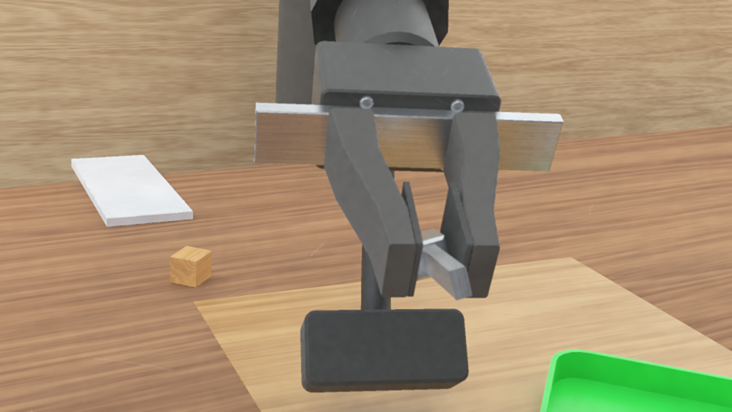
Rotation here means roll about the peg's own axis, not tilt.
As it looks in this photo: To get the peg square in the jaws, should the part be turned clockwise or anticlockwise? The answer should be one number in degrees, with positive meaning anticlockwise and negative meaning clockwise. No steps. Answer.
-16
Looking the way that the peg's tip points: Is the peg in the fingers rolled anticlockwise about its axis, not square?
No
